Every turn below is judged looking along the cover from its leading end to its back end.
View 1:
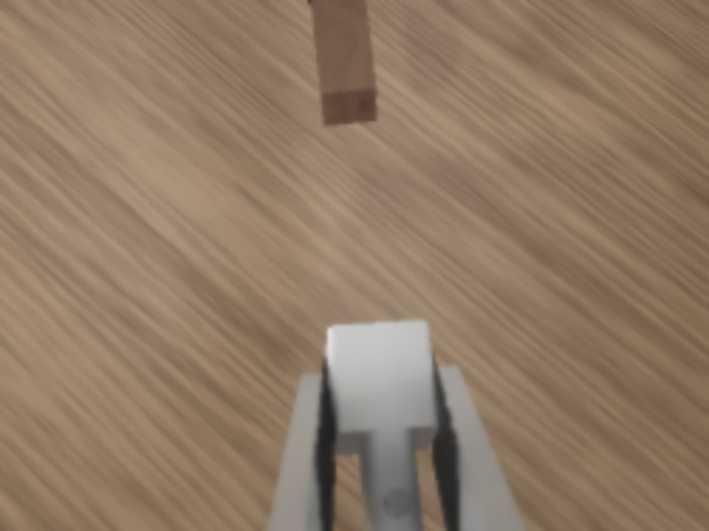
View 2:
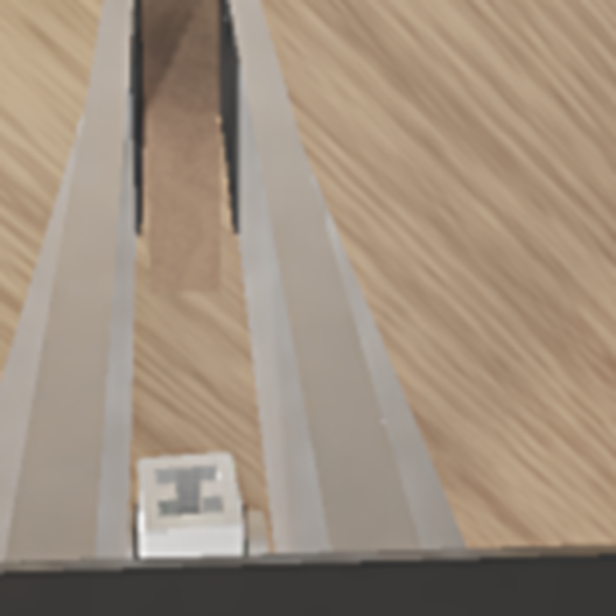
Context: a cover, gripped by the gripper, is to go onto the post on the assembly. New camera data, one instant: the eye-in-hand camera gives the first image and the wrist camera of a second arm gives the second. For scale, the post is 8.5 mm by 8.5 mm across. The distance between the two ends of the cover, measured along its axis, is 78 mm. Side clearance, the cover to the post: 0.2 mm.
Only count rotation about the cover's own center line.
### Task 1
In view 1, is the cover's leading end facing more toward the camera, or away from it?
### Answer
away
